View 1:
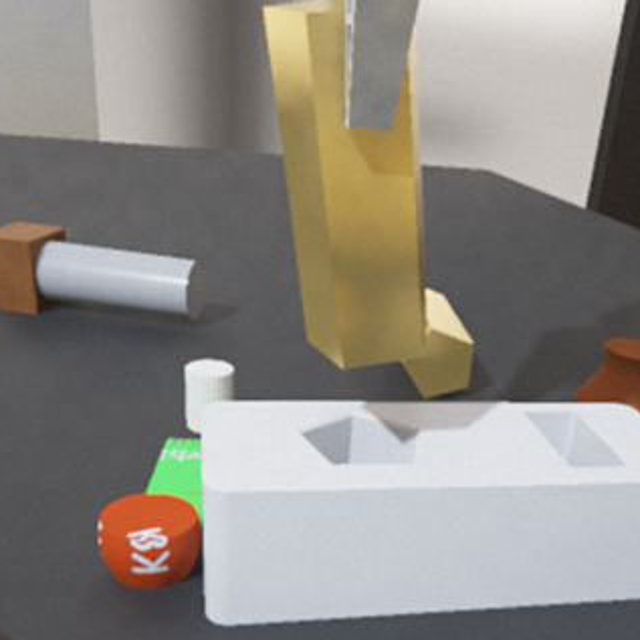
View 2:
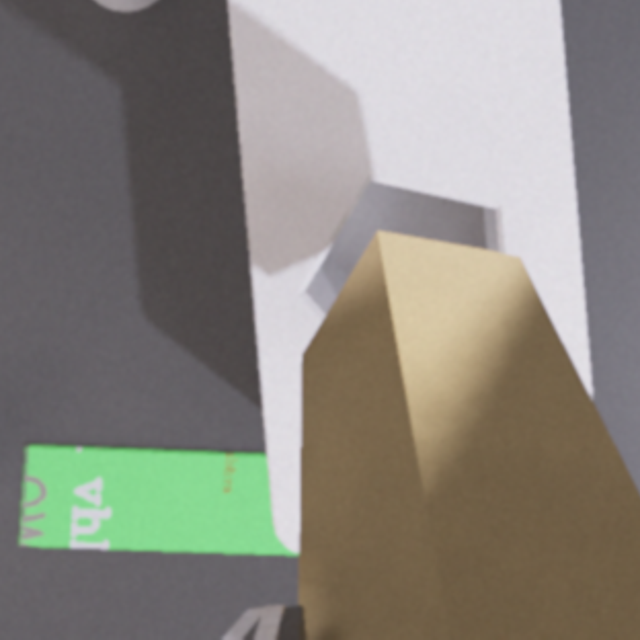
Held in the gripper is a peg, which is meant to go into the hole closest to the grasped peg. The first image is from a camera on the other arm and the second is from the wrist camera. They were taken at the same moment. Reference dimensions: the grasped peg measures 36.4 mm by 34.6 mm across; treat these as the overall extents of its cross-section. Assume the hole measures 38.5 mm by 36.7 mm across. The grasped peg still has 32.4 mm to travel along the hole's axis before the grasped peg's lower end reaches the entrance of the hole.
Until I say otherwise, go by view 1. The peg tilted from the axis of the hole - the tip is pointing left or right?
right
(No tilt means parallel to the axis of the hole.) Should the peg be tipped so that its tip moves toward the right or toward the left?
Its tip should move toward the left.
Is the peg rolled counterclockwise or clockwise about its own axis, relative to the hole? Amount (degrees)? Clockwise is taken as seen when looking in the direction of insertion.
0°
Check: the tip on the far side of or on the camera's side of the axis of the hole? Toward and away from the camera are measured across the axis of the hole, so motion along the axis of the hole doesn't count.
camera's side
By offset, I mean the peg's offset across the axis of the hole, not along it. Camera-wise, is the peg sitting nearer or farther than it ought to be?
nearer
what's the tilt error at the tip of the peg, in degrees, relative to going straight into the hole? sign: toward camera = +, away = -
-6°
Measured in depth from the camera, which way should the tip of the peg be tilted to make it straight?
Toward the camera
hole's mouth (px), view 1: (364, 438)
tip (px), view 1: (372, 340)
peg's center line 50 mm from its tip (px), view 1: (357, 161)
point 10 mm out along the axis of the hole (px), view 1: (366, 409)
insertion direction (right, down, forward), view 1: [-0.11, 0.88, 0.46]
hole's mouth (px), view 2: (413, 281)
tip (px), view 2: (426, 337)
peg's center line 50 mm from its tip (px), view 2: (478, 558)
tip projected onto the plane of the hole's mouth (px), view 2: (422, 282)
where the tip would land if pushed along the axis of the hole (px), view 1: (364, 441)
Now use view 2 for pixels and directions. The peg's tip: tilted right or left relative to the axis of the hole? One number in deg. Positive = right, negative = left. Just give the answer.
-5
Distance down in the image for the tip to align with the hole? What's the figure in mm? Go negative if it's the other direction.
-0.2
